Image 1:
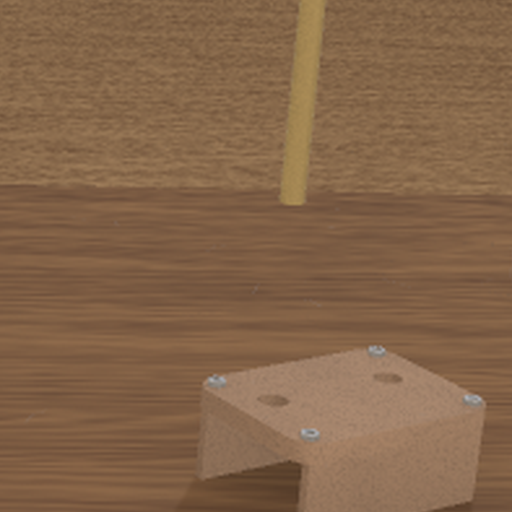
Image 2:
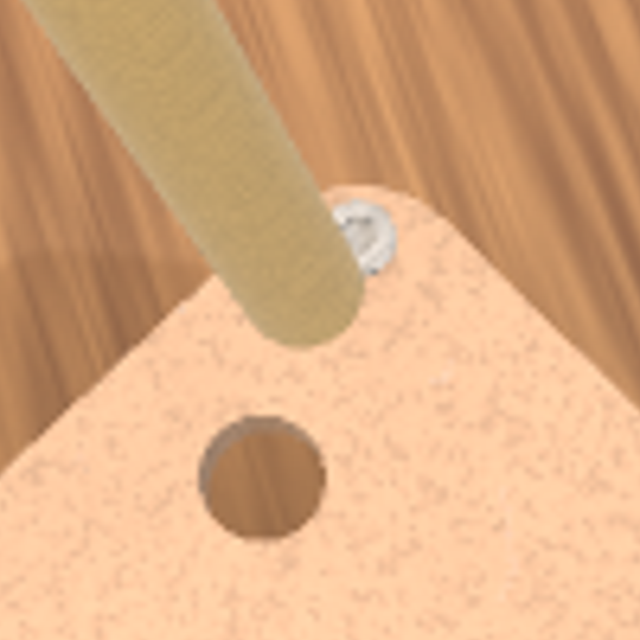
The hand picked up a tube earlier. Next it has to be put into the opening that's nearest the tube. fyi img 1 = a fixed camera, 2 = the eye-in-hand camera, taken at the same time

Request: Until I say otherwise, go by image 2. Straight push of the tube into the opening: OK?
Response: No. Swing the tube's tail end 3 degrees to the right, pivoting on its bottom. Move the tube 8 mm to the left and 1 mm toward the bottom of the picture. Then push it straight in.
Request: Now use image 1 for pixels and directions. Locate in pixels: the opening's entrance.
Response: (273, 400)
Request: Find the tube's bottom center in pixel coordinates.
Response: (292, 201)
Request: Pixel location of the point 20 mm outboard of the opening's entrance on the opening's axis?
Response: (280, 335)
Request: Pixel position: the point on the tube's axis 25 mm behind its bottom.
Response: (300, 116)
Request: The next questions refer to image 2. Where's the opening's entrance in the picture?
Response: (261, 478)
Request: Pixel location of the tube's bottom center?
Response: (301, 287)
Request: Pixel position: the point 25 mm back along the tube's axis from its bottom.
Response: (236, 183)
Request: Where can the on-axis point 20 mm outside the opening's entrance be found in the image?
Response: (233, 426)
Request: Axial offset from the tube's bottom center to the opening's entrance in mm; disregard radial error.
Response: 58 mm
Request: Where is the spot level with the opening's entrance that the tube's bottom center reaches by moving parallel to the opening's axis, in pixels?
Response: (372, 464)
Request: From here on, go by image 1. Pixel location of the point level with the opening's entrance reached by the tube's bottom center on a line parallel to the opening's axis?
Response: (272, 390)
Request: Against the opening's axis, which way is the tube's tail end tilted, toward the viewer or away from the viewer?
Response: Toward
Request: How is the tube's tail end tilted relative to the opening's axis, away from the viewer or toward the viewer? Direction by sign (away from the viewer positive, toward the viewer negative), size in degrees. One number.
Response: -3
